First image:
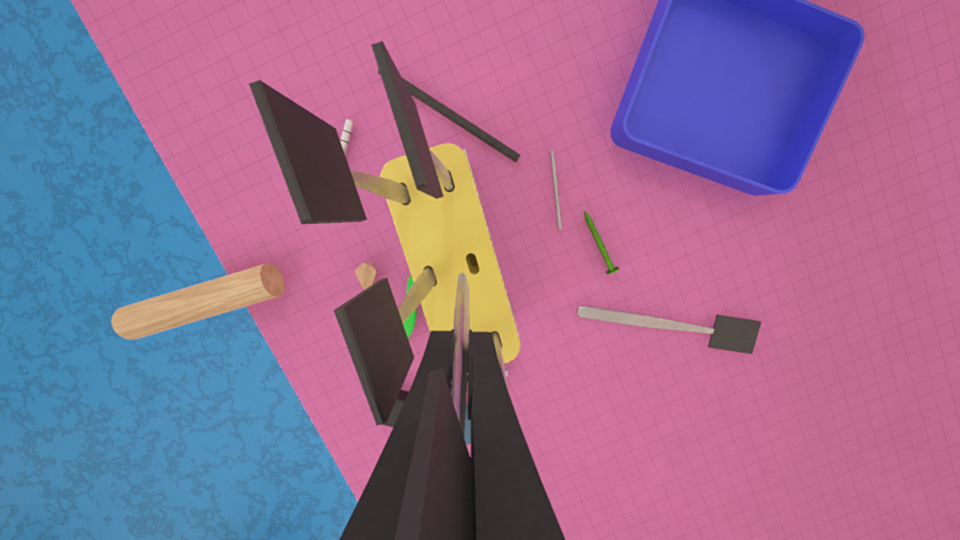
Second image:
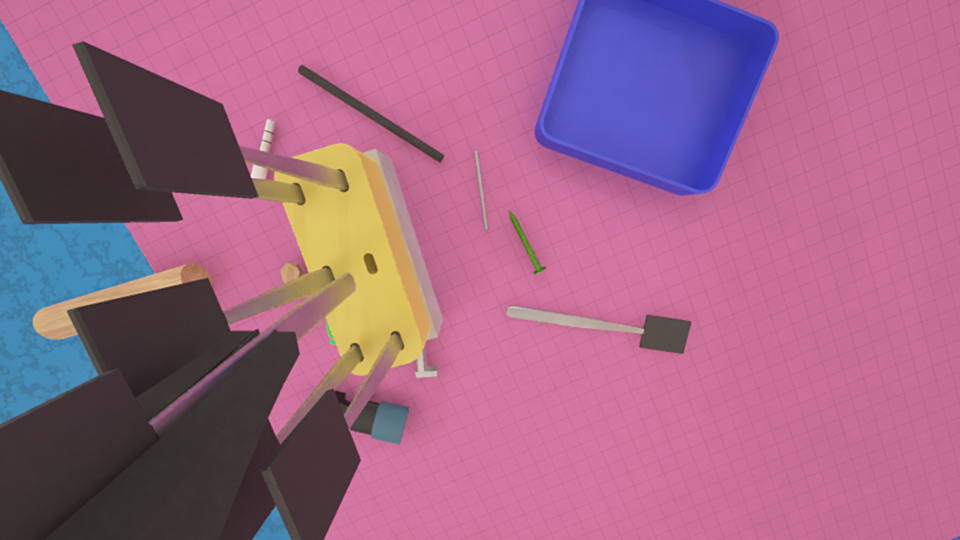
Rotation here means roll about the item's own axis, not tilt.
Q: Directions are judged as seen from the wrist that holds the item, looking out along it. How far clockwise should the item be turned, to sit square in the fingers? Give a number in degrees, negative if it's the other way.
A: 17.0

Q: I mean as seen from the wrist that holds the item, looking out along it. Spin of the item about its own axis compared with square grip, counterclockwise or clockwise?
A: counterclockwise

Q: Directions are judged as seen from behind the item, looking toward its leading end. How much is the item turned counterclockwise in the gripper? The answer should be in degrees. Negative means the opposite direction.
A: 17.0

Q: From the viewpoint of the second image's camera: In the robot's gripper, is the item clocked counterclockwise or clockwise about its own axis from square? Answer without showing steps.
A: counterclockwise
